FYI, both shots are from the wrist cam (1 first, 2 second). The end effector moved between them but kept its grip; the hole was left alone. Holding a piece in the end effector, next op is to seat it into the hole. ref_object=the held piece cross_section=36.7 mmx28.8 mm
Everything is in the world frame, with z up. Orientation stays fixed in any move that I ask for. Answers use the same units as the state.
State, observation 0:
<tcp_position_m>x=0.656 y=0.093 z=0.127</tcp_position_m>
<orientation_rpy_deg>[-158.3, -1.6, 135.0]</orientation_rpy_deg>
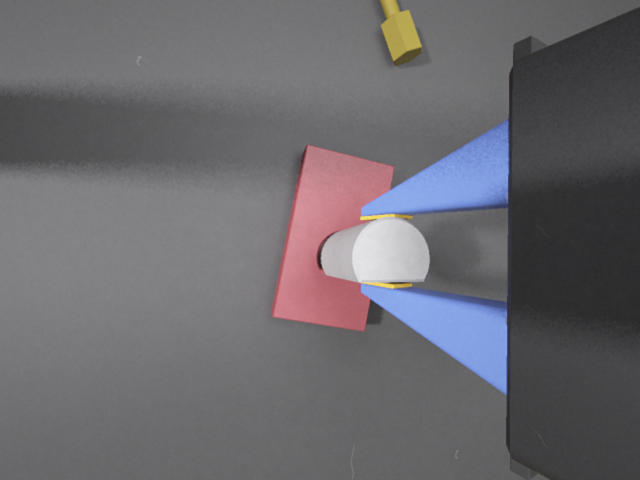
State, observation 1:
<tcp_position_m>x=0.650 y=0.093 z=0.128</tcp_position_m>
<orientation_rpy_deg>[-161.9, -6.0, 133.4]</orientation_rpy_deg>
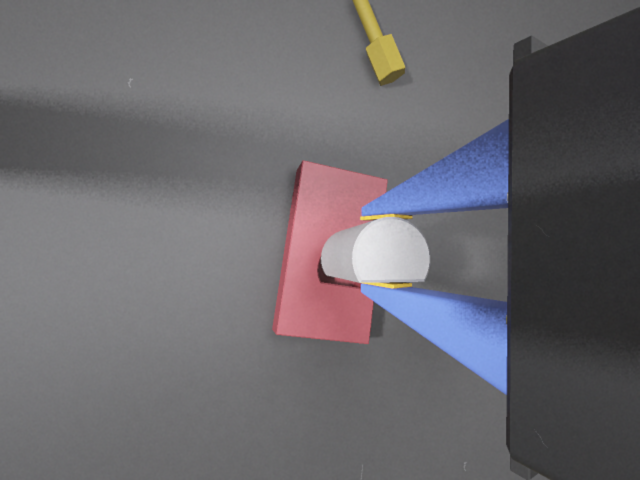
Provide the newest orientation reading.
[-161.9, -6.0, 133.4]
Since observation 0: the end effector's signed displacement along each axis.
x=-0.006 y=0.000 z=0.001
